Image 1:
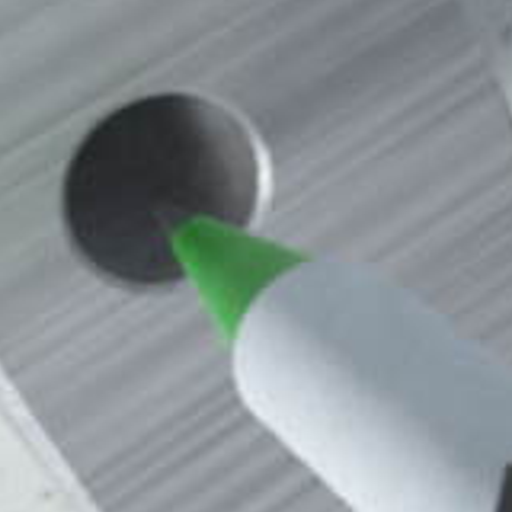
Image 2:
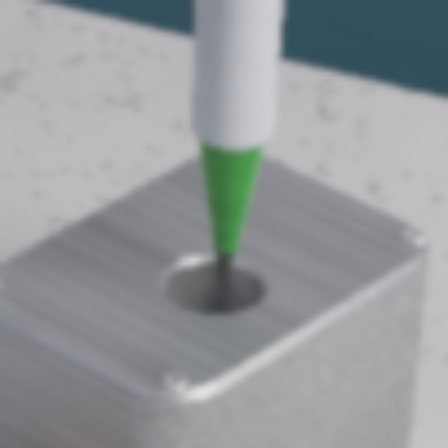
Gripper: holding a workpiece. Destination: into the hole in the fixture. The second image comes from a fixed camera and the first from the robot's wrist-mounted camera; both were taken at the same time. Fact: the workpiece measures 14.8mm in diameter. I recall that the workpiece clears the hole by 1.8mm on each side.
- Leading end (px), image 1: (162, 210)
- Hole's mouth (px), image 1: (168, 192)
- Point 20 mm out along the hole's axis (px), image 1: (259, 267)
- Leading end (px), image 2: (223, 284)
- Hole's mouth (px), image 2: (214, 285)
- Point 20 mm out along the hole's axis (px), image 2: (219, 191)
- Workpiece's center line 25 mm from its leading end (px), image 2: (229, 167)
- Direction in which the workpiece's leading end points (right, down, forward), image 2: [-0.02, 0.84, 0.54]
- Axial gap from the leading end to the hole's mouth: 0.2 mm
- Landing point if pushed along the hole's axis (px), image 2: (223, 285)
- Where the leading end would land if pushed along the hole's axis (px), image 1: (162, 209)
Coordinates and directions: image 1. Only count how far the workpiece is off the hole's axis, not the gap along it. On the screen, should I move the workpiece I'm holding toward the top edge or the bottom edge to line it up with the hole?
top
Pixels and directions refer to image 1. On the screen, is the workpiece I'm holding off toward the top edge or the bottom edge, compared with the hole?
bottom
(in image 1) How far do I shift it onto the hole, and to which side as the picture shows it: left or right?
0.8 mm to the right
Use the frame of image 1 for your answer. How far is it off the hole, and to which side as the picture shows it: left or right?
0.8 mm to the left
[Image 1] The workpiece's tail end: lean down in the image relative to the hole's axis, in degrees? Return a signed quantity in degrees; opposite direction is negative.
0
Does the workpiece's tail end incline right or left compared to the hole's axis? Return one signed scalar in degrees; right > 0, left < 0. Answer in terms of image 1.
0
